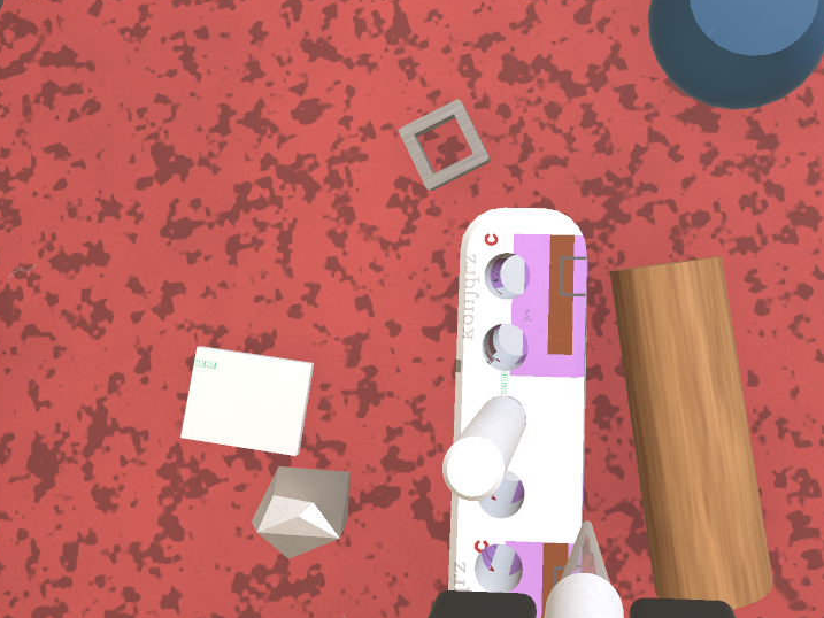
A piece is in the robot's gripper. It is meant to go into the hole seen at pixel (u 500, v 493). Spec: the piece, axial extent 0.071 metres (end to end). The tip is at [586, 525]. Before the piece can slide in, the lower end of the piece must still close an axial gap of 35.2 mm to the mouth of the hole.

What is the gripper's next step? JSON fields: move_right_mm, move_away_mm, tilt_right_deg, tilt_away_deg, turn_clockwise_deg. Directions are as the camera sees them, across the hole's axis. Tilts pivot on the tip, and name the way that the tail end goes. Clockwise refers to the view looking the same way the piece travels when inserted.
{"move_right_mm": -17.7, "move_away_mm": 9.4, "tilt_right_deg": -1, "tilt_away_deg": -3, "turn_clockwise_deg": 0}

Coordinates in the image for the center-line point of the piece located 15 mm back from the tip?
[585, 563]

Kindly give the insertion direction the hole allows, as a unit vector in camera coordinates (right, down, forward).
[0.05, 0.11, 0.99]

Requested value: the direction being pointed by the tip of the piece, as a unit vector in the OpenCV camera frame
[0.05, 0.06, 1.00]

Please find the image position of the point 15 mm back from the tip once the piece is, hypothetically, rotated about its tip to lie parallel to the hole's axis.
[585, 558]

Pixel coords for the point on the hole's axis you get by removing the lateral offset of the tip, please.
[475, 553]

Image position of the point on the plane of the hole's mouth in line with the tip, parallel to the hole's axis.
[589, 471]
